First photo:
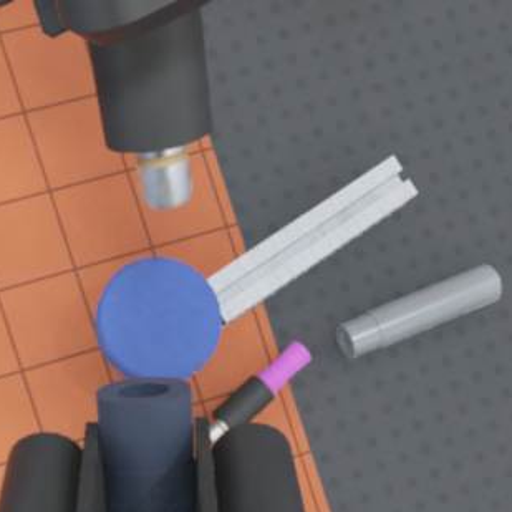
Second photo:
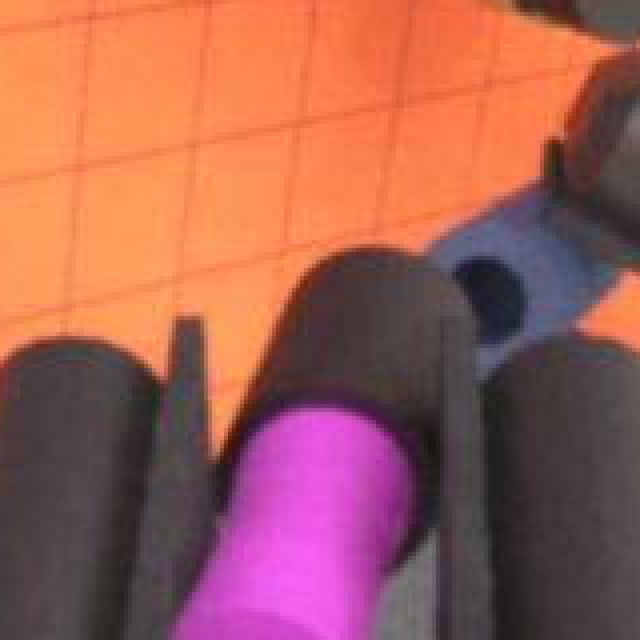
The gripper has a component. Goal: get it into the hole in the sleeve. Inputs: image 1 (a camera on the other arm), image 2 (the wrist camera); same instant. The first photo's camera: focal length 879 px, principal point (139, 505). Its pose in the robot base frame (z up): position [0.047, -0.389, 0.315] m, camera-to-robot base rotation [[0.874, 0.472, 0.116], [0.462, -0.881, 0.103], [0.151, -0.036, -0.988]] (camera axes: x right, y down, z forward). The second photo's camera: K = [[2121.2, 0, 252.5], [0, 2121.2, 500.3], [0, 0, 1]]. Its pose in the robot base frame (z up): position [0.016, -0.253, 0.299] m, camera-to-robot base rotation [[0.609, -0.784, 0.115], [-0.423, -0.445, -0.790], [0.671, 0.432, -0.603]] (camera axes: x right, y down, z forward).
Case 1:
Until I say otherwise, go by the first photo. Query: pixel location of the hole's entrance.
(143, 389)

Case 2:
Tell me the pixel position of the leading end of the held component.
(168, 201)

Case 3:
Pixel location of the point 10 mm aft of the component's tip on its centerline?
(154, 101)

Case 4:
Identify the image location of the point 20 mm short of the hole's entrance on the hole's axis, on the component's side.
(129, 203)

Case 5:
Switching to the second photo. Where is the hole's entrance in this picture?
(482, 301)

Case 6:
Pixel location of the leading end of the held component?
(393, 290)

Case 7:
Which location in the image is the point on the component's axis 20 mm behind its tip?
(342, 441)

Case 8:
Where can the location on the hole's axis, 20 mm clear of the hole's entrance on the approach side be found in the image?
(392, 367)

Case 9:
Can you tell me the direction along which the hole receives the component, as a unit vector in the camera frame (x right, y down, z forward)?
[0.36, -0.28, 0.89]

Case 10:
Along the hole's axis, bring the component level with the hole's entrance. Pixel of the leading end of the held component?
(483, 235)

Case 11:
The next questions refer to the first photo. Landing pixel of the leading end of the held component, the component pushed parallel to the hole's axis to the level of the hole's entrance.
(178, 382)

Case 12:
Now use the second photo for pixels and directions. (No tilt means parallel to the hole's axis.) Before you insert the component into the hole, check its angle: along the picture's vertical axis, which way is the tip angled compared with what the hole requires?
Up

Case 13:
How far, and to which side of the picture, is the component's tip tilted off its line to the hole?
10° to the left

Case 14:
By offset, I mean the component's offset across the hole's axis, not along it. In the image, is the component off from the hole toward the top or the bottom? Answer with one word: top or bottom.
top
